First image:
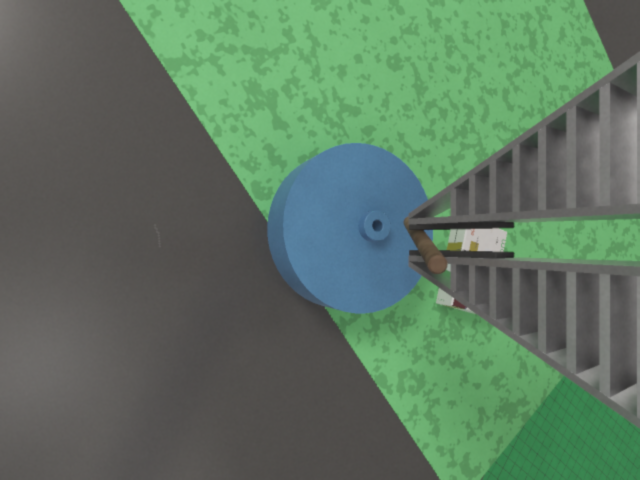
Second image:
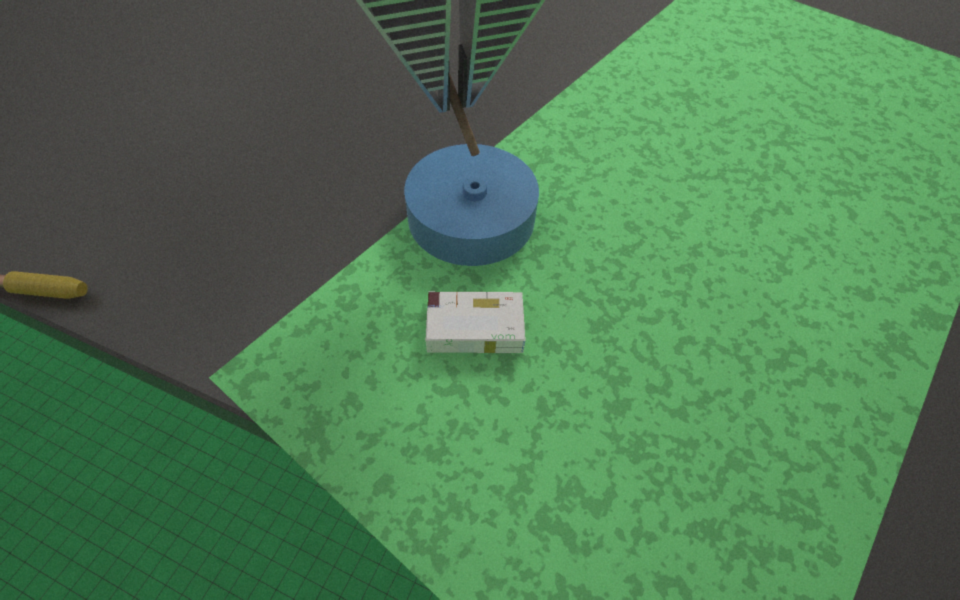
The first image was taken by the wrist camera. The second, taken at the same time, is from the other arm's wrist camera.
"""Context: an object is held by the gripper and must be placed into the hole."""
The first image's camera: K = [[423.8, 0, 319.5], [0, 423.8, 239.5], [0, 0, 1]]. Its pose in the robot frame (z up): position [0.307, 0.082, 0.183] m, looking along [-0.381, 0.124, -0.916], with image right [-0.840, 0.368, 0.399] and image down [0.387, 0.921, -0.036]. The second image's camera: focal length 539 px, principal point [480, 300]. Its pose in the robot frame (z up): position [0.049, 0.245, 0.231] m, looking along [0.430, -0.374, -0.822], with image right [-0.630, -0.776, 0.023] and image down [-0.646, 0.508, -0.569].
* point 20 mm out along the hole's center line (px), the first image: [405, 222]

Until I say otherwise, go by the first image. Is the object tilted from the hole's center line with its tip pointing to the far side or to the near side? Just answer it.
far side
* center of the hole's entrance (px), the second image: [474, 185]
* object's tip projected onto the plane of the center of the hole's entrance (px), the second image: [475, 186]
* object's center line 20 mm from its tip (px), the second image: [461, 116]
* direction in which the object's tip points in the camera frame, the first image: [0.08, -0.22, 0.97]
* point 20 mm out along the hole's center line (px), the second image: [475, 155]
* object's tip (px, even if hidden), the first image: [409, 222]
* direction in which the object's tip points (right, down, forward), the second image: [0.36, 0.79, 0.49]

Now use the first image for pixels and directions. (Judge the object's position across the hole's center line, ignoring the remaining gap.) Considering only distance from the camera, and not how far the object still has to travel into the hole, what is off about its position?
It is too far from the camera
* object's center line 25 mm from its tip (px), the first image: [419, 236]
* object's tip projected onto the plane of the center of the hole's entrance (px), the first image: [379, 225]

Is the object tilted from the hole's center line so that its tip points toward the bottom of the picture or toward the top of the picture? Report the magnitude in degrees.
11 deg up

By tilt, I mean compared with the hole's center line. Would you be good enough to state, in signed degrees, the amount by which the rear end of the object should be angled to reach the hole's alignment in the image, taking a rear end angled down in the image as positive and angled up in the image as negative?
-11°
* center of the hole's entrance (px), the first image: [378, 225]
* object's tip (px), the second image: [475, 154]
